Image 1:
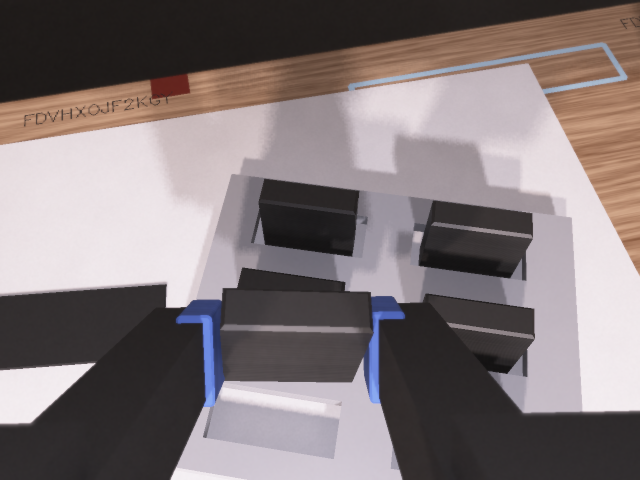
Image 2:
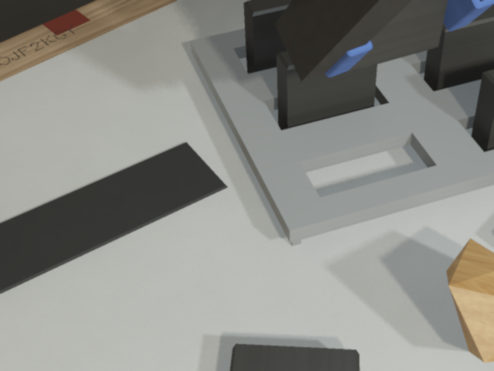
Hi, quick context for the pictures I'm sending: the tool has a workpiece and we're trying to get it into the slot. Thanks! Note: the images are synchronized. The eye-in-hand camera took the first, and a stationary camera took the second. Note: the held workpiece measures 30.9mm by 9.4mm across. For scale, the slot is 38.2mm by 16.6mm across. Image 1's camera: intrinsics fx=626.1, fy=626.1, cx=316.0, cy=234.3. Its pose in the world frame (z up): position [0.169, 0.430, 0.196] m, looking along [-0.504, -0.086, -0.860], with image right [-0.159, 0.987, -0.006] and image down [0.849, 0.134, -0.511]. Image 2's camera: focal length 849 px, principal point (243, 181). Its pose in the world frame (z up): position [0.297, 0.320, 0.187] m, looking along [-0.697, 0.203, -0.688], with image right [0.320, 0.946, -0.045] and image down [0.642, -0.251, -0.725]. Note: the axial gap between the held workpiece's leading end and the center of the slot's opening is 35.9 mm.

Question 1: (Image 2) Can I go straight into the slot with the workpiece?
Not yet. Swing the workpiece's rear end 3.9° left and 4.7° toward the camera, pivoting on its bottom. Turn it 10.2° clockwise, as seen from its rear end. Move the workpiece 6.9 mm toward the camera. Then slide it straight in.
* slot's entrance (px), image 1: (273, 419)
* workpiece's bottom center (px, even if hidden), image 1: (288, 364)
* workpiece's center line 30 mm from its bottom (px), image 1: (297, 312)
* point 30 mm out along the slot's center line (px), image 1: (265, 388)
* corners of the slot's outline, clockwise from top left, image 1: (216, 381), (341, 401), (333, 459), (202, 437)
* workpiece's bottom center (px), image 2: (384, 53)
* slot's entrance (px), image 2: (367, 163)
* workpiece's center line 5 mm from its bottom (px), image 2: (386, 38)
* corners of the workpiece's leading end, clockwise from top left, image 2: (333, 58), (416, 36), (433, 48), (348, 72)
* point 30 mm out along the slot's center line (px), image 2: (373, 84)
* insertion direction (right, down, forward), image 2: [0.04, 0.72, 0.69]
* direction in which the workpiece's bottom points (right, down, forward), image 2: [-0.04, 0.77, 0.64]
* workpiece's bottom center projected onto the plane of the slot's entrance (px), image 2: (376, 149)
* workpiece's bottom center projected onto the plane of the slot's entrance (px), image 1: (293, 404)

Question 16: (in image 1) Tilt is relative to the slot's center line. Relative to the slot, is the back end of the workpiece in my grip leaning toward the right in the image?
Yes

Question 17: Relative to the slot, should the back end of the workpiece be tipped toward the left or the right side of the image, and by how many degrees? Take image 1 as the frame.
Toward the left side, 6.1 degrees
